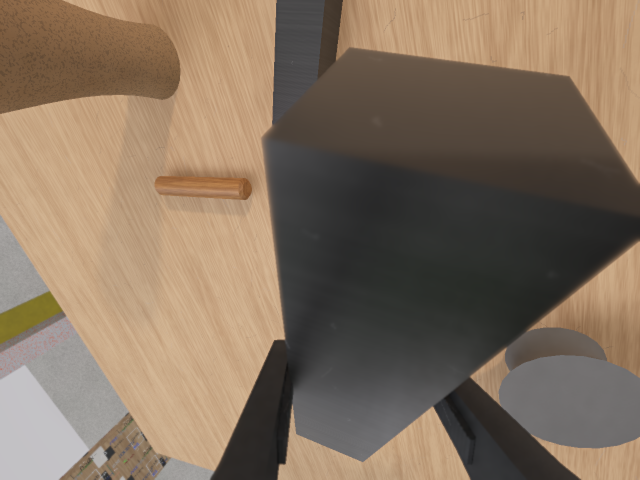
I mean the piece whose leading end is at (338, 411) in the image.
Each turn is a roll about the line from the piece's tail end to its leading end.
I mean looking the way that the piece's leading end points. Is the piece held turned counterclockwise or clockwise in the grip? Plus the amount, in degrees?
19° clockwise

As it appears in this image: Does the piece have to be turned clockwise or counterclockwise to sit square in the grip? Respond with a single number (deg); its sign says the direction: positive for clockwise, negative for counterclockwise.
-19
